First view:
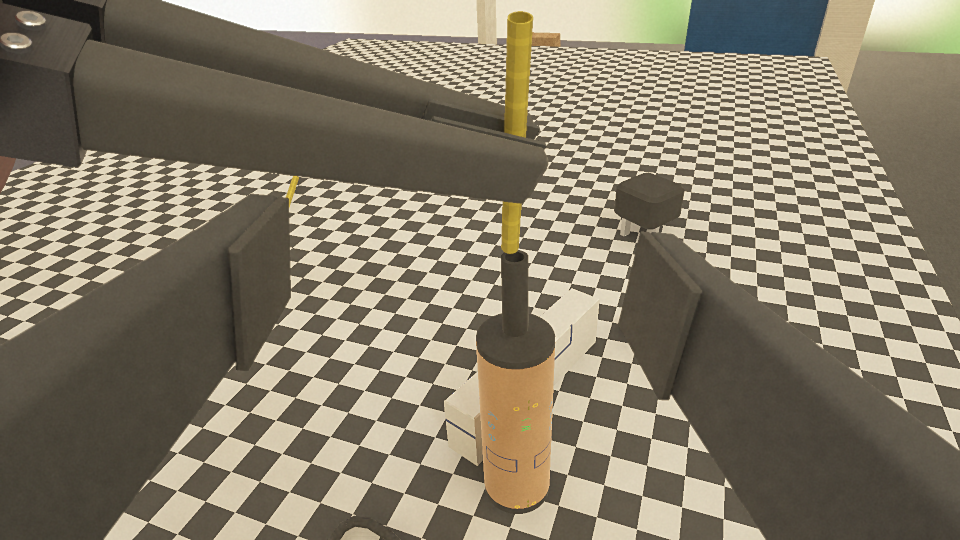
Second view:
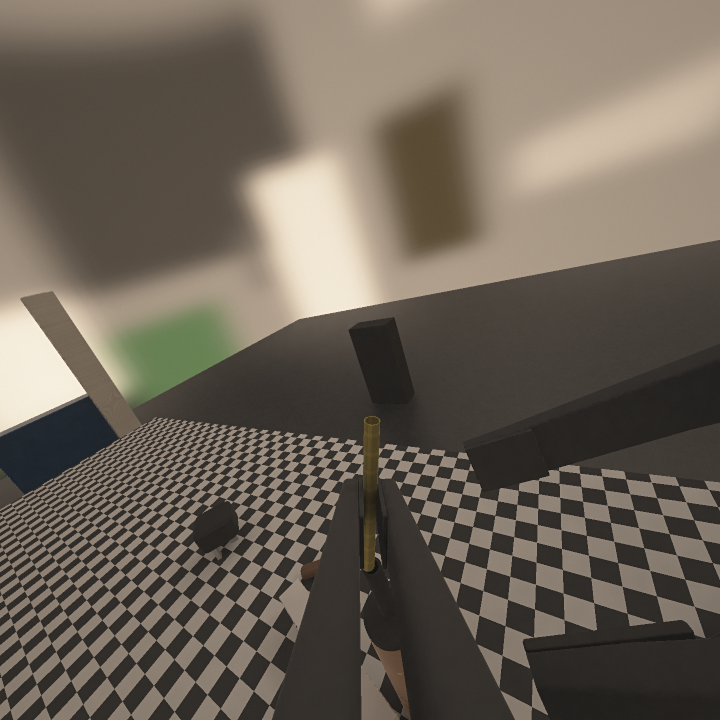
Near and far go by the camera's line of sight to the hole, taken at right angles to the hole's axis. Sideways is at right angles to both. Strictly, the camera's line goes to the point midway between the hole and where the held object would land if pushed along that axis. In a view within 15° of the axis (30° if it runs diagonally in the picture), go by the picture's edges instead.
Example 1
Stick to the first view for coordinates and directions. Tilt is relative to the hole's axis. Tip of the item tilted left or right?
Left

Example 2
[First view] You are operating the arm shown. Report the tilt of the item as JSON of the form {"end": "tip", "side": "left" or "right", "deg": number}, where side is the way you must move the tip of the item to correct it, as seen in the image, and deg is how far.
{"end": "tip", "side": "right", "deg": 2}

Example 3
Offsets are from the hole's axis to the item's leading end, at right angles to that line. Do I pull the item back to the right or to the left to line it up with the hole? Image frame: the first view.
right

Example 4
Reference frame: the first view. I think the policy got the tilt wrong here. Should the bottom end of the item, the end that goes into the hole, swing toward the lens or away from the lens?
toward

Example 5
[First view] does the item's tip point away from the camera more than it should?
yes

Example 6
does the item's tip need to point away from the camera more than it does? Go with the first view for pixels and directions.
no
